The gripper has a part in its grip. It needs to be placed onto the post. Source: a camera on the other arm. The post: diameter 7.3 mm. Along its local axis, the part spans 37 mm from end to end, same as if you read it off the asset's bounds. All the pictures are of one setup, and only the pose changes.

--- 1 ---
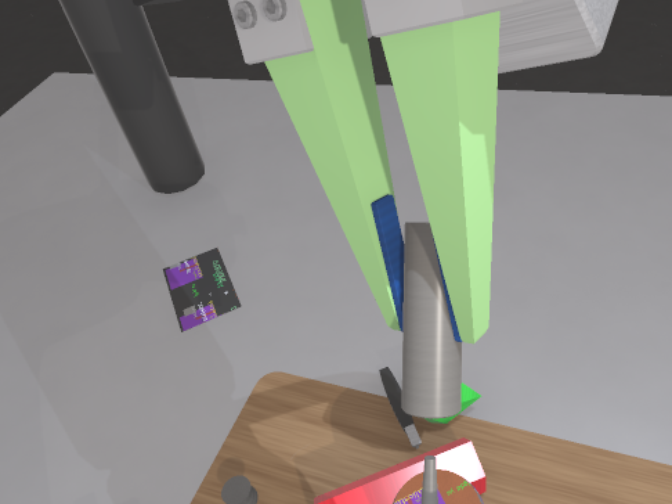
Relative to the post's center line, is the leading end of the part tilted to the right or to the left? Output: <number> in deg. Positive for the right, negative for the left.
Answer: 0

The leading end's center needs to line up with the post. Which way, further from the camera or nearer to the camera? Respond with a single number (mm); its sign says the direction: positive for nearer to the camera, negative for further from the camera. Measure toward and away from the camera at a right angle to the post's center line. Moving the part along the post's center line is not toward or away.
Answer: 0.0
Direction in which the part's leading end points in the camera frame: [-0.02, 1.00, -0.01]

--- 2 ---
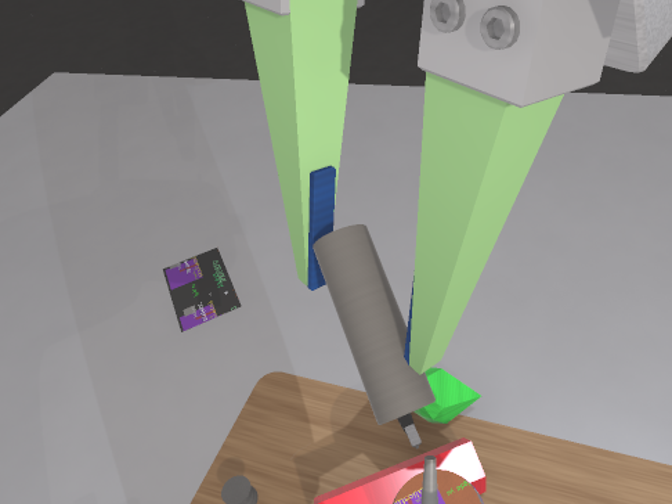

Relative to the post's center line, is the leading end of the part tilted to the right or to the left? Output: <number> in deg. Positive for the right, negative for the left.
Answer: 23

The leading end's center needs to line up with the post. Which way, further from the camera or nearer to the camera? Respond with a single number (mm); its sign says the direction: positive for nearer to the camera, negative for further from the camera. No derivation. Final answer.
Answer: -6.1
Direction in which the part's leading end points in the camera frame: [0.38, 0.88, -0.28]

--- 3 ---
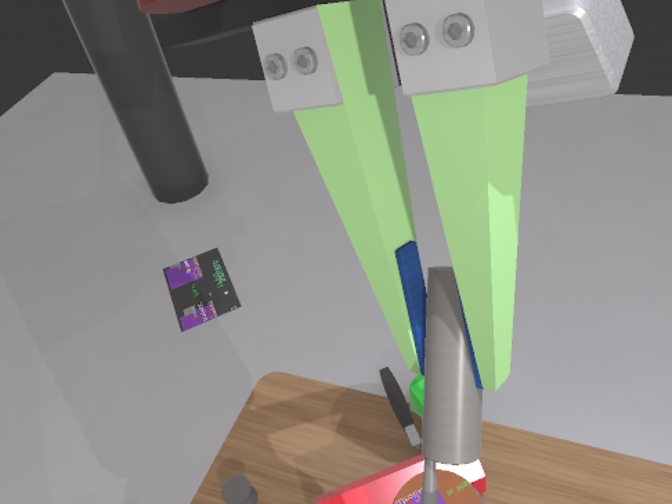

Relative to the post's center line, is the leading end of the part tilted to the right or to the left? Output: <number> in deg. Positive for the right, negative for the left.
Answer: -1

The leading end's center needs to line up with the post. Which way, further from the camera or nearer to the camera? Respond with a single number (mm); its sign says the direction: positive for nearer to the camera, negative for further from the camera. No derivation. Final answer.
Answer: 1.3
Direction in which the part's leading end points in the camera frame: [-0.04, 1.00, -0.03]

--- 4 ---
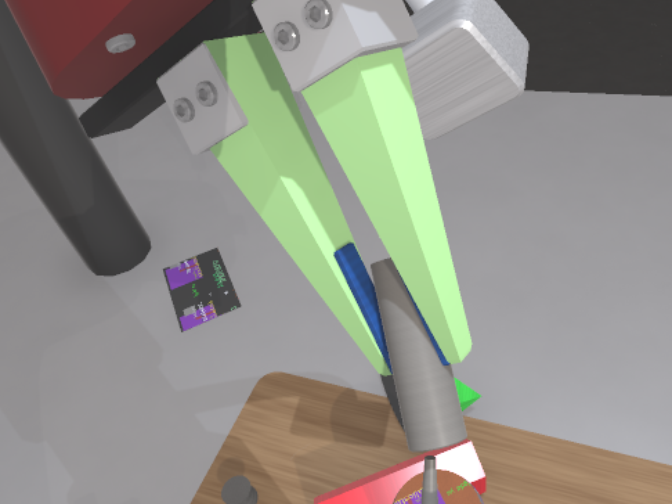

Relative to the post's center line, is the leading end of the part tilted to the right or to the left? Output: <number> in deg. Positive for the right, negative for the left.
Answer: 14

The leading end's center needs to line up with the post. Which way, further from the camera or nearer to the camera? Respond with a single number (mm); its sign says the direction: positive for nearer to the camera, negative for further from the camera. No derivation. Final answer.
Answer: -1.7
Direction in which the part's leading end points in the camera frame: [0.22, 0.96, -0.20]

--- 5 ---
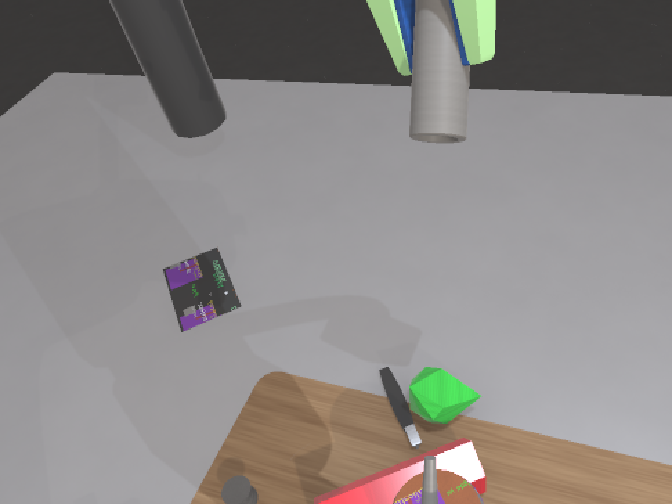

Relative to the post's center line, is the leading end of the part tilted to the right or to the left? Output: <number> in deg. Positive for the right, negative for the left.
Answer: -2

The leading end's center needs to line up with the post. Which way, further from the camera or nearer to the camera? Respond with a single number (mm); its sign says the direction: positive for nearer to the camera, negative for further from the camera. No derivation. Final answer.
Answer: 3.3
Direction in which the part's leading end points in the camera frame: [-0.05, 1.00, -0.05]

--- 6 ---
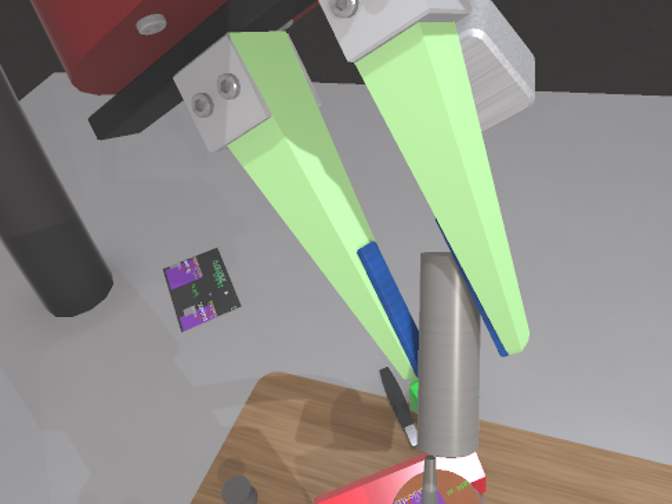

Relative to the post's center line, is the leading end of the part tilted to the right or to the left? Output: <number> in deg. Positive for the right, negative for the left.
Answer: 0

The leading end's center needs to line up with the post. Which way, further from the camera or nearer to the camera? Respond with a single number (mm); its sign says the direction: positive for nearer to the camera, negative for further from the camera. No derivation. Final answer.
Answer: -3.6
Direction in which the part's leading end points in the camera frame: [-0.02, 1.00, -0.01]

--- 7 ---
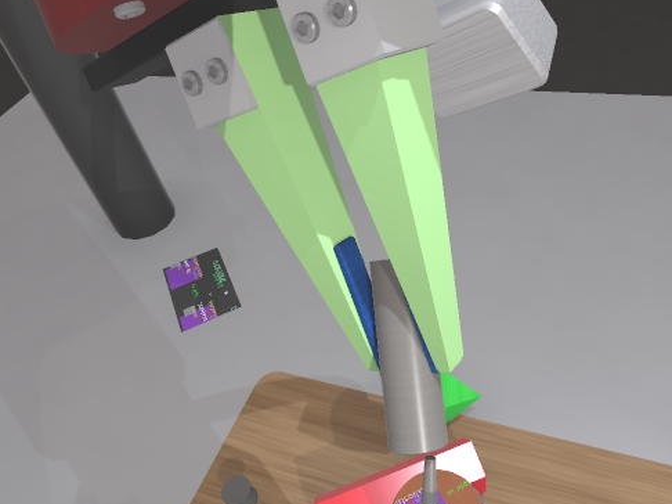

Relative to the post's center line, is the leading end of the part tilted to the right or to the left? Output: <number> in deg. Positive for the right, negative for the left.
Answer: 7

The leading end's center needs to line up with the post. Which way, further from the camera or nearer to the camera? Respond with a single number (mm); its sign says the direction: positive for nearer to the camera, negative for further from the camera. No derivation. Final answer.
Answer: -1.0
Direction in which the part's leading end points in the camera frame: [0.11, 0.99, -0.11]

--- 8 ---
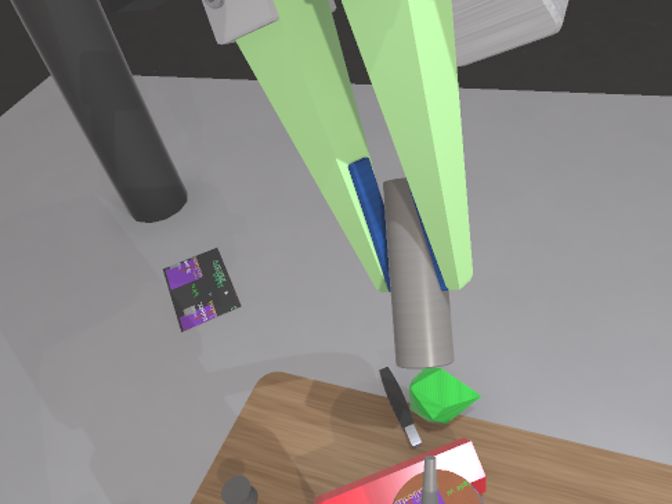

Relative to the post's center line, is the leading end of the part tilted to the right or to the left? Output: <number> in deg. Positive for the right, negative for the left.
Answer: 6

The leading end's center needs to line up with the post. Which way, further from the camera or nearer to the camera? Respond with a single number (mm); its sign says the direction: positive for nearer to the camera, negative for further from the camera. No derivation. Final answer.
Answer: 1.1
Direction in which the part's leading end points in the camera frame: [0.08, 0.99, -0.09]
